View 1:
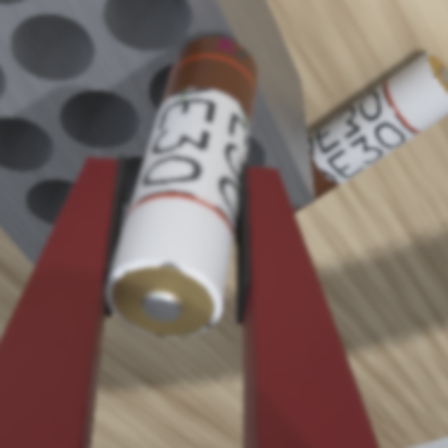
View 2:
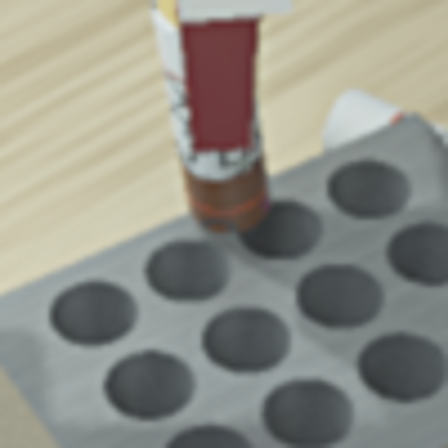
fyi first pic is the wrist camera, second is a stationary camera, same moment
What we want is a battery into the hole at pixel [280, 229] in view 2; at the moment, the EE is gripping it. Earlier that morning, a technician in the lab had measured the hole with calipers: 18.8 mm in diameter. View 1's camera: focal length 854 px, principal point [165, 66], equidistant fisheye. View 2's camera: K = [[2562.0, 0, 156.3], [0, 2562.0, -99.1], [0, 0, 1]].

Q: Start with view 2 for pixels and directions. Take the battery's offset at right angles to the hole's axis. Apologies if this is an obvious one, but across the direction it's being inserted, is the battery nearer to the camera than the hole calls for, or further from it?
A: further
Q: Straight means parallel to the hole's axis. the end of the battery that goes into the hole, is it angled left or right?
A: right
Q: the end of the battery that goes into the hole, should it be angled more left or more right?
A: left
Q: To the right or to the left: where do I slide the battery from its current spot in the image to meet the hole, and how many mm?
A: To the right, 11 mm
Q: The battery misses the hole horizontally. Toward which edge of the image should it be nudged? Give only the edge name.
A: right
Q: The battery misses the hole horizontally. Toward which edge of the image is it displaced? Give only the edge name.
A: left
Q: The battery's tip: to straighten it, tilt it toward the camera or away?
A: Toward, by 8°.
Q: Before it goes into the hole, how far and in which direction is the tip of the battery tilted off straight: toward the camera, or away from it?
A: 8° away from the camera
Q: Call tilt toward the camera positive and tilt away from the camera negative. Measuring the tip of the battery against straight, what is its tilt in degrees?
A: -8°
